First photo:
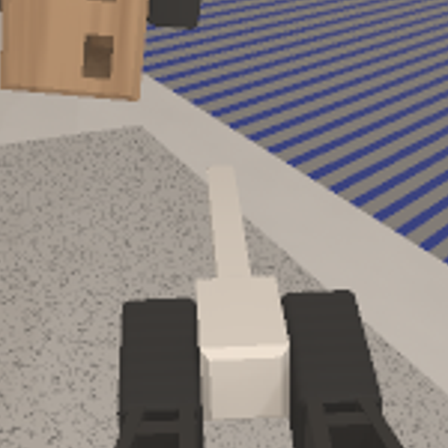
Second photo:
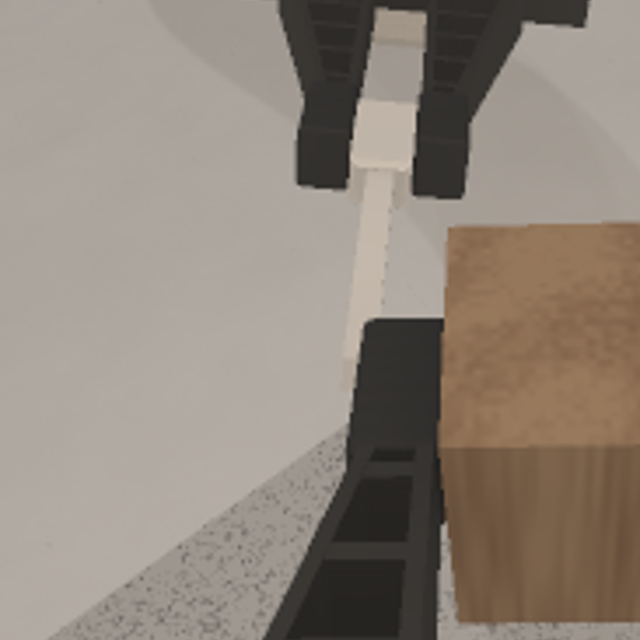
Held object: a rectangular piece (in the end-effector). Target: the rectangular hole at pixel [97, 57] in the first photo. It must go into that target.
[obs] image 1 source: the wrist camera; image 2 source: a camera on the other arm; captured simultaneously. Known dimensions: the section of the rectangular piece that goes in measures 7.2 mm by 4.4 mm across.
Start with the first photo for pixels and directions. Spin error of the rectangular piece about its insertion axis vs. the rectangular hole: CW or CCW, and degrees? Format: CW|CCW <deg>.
CCW 9
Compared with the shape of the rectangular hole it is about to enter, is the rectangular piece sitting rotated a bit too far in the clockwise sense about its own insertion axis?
No
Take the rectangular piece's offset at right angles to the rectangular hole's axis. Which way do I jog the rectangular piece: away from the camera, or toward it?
toward
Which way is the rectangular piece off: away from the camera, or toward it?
away
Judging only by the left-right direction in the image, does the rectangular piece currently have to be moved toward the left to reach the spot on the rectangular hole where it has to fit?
Yes
